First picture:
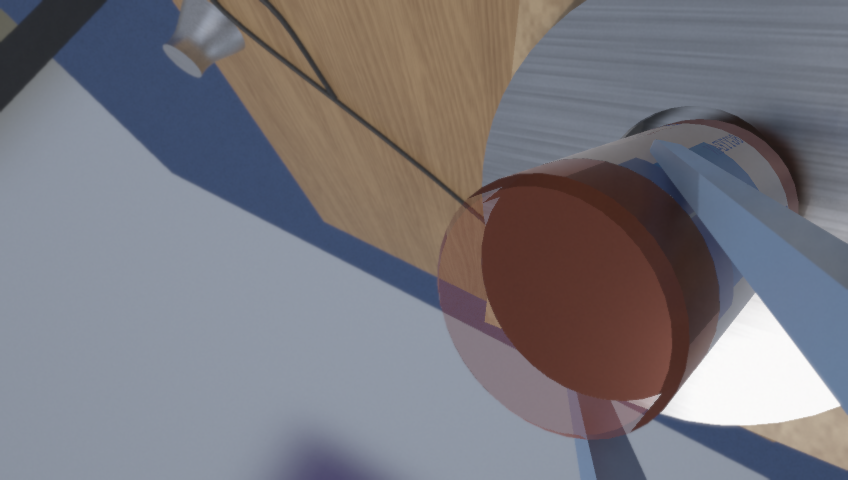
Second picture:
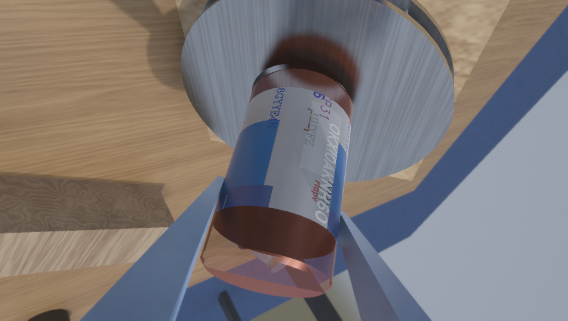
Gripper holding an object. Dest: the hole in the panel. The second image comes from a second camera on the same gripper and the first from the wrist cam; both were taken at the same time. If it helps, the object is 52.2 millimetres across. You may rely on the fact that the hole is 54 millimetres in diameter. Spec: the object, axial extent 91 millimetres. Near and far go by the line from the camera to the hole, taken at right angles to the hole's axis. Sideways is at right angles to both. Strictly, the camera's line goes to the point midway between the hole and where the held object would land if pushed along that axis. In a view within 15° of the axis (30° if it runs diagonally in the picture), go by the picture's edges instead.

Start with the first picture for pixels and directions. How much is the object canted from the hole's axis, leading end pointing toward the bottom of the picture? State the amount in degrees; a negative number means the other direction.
-1
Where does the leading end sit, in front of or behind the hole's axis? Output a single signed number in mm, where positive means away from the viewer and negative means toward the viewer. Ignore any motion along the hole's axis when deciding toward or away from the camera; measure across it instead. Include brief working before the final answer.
The first picture: leading end at [696, 207], hole at [684, 195]
The second picture: leading end at [301, 104], hole at [300, 103]
Let g be the gap along the axis, d the offset away from the first picture's camera, and s the offset downward in the first picture
s ≈ 4.8 mm
In the first picture it looks -1.1 mm out along the axis: 0.31 g + 0.95 d - 0.04 s = -1.1
In the second picture it looks 0.0 mm out along the axis: 0.75 g + 0.41 d - 0.53 s = 0.0
Solving: g = 4.8 mm, d = -2.5 mm
Final answer: -2.5
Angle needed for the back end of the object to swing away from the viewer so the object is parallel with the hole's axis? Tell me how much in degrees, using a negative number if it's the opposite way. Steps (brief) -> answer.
If it were straight, the object would be seen about 18° from end-on
It's seen about 21° from end-on
Its back end leans 21 - 18 = 3° away from the viewer, so its leading end points toward the viewer
Final answer: -3
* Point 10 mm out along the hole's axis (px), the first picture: [674, 201]
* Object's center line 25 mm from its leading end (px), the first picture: [666, 228]
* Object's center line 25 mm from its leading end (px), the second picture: [293, 143]
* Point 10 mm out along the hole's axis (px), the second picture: [296, 117]
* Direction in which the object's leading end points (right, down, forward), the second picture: [0.19, -0.83, 0.53]
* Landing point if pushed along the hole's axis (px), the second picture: [303, 97]
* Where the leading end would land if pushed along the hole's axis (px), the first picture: [701, 204]
